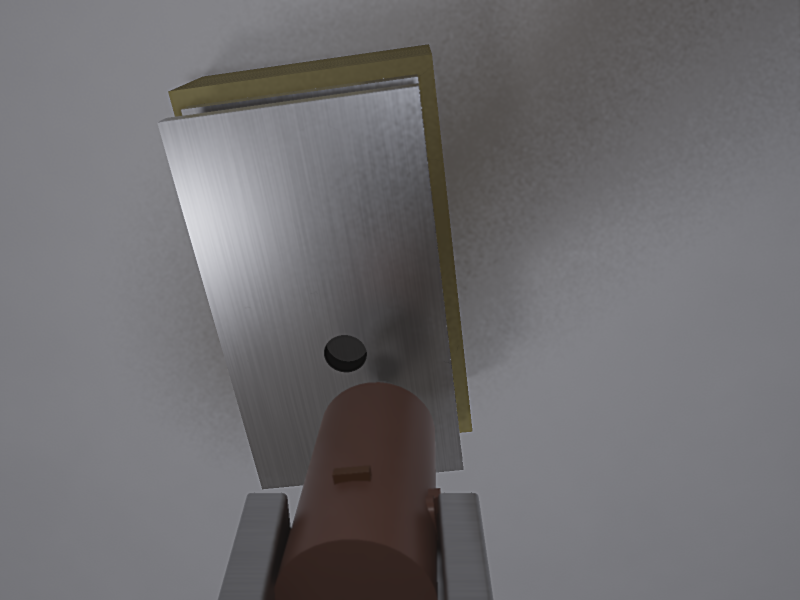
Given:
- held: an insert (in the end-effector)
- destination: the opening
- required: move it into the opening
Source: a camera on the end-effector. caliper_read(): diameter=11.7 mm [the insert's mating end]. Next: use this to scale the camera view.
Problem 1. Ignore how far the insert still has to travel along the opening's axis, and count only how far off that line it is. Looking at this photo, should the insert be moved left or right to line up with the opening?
It should be moved left.

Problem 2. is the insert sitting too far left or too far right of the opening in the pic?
too far right

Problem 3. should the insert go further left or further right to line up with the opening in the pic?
further left

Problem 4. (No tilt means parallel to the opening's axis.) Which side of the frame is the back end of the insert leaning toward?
Left

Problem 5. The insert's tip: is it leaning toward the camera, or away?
away

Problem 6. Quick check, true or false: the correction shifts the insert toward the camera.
True

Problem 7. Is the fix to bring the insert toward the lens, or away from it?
Toward the lens, 8.8 mm.
